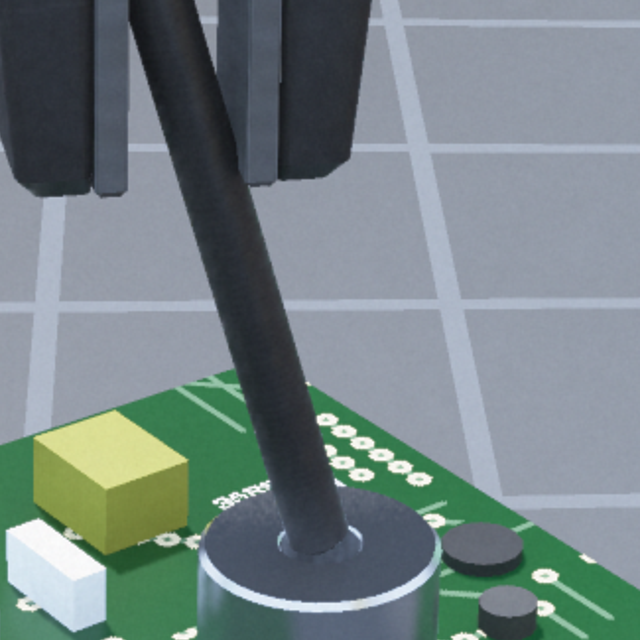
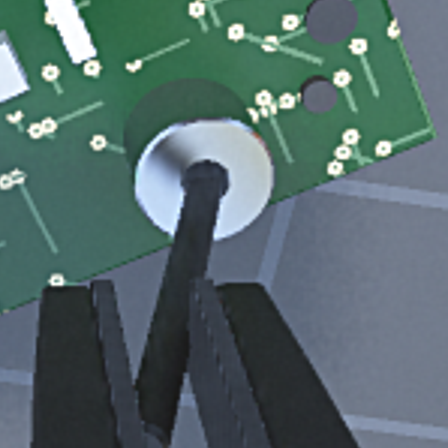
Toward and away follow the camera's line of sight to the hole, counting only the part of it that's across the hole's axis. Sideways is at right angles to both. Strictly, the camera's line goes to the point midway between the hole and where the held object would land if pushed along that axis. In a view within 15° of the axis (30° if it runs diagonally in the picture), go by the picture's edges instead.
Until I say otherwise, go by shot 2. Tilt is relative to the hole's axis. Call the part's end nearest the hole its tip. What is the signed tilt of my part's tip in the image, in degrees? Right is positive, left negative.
15.8°
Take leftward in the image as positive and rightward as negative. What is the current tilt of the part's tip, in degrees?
-15.8°
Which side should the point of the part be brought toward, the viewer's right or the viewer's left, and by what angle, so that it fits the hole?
The viewer's left, 15.8°
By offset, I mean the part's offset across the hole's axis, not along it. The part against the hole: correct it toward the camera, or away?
toward the camera
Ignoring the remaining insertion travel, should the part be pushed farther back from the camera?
No.
